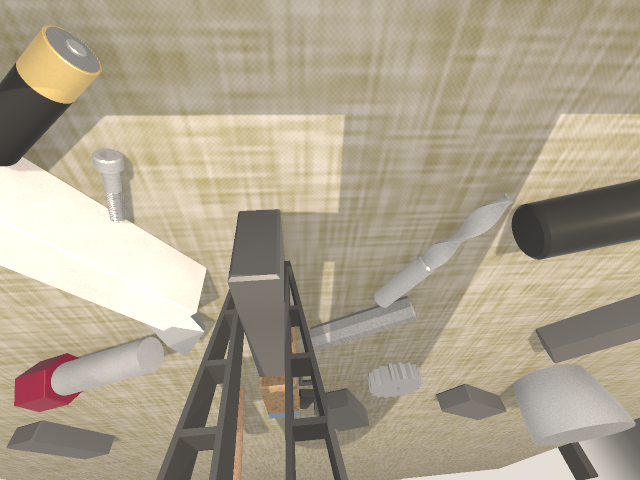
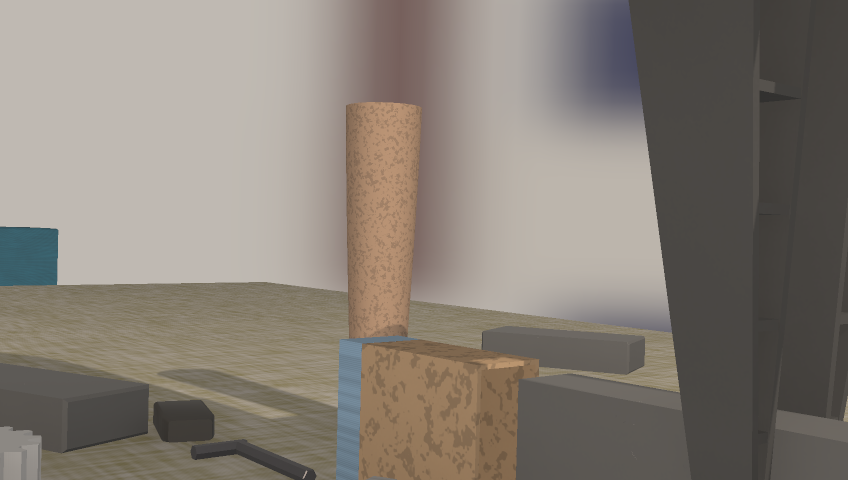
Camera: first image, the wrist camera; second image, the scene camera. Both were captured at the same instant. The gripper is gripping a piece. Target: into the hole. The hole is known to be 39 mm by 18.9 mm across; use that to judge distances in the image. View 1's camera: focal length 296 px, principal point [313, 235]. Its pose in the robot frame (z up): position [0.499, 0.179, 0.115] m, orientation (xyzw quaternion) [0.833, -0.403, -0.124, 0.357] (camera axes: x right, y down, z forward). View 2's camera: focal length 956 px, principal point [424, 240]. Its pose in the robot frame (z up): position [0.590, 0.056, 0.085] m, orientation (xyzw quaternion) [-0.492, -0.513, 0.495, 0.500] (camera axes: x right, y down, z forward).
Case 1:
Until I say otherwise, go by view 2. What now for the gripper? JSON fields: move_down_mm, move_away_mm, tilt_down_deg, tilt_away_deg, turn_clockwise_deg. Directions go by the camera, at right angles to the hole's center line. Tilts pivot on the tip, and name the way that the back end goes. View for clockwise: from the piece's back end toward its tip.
{"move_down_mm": -0.1, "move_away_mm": 0.0, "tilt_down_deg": 0, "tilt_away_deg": 0, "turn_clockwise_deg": 0}
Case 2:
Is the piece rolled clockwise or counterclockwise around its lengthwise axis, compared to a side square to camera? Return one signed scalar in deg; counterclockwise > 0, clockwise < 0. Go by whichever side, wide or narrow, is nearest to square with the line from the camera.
18
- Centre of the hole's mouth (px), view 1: [278, 352]
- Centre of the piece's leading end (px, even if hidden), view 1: [276, 343]
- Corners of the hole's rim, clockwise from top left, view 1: [264, 324], [292, 322], [294, 383], [261, 386]
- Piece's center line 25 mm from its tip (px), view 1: [272, 322]
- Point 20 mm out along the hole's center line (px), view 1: [275, 336]
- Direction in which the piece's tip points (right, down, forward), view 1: [0.00, 0.72, 0.70]
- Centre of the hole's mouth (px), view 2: [507, 445]
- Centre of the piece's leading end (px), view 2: [539, 454]
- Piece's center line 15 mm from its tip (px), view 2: [587, 467]
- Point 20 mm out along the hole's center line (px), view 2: [567, 461]
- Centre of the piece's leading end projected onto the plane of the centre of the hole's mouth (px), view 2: [506, 445]
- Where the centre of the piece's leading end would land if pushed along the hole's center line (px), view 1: [278, 351]
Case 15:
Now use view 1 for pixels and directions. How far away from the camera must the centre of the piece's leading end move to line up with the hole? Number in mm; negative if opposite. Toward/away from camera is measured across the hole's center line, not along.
-0.1
